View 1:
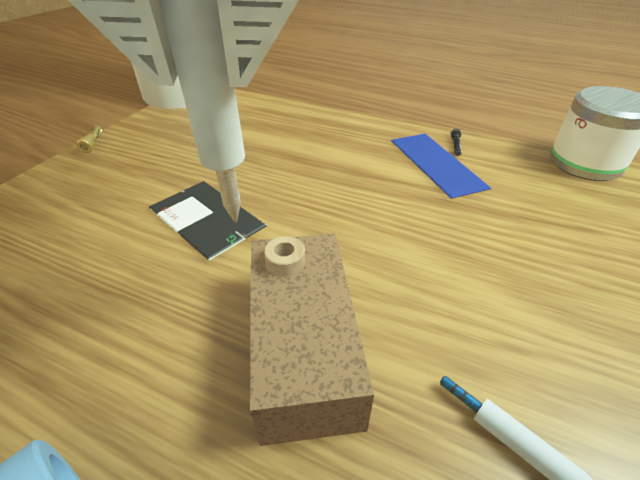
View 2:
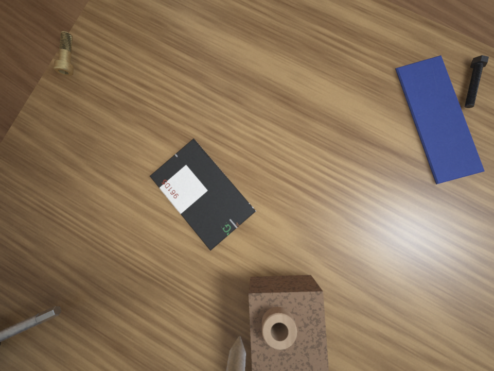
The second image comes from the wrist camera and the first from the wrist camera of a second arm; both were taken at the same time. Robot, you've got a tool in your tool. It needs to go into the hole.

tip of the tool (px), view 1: (235, 221)
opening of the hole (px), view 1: (284, 249)
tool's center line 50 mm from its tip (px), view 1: (205, 76)
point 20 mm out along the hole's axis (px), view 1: (280, 203)
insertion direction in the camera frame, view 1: [0.00, 0.74, 0.67]
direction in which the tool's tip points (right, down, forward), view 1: [-0.01, 0.69, 0.73]
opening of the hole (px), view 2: (279, 331)
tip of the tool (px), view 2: (239, 337)
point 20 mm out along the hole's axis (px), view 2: (285, 365)
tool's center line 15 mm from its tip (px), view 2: (235, 369)
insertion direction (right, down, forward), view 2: [0.05, 0.08, 1.00]
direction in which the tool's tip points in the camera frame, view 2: [0.05, 0.00, 1.00]
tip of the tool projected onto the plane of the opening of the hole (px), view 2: (241, 322)
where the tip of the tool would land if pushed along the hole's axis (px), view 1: (240, 245)

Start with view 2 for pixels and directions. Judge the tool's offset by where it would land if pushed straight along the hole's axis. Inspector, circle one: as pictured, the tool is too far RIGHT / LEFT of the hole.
Left

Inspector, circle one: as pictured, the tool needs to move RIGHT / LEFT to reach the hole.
Right

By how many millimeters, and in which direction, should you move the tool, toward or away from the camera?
4 mm away from the camera

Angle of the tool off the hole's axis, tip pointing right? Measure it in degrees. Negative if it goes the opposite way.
0

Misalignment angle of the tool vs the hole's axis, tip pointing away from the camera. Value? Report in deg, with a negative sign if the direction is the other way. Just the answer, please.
-5

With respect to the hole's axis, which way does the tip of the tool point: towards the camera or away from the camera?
towards
